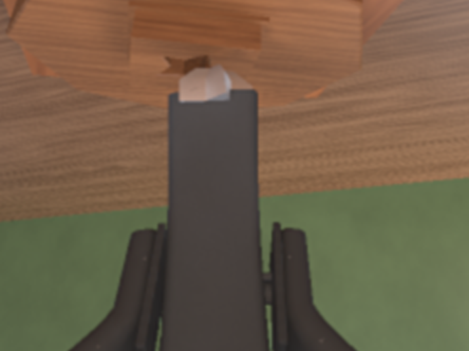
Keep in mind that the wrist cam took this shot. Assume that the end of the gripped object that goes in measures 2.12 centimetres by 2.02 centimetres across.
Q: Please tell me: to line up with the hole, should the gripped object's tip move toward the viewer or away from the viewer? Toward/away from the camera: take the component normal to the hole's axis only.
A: away
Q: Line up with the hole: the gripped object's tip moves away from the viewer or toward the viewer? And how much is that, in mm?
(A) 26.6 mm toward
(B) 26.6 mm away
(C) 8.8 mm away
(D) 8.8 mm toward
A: C
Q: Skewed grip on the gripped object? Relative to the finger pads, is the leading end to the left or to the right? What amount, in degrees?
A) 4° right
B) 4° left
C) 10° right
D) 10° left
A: B
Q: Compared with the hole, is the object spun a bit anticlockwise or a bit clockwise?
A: anticlockwise
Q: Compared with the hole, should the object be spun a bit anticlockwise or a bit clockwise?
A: clockwise
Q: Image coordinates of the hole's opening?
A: (191, 69)
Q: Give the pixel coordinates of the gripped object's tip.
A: (213, 72)
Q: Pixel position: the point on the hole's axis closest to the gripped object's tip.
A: (189, 83)
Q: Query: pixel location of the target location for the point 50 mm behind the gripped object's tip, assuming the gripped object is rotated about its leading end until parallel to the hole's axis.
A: (200, 267)
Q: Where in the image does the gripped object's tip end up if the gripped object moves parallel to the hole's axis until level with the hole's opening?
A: (214, 58)
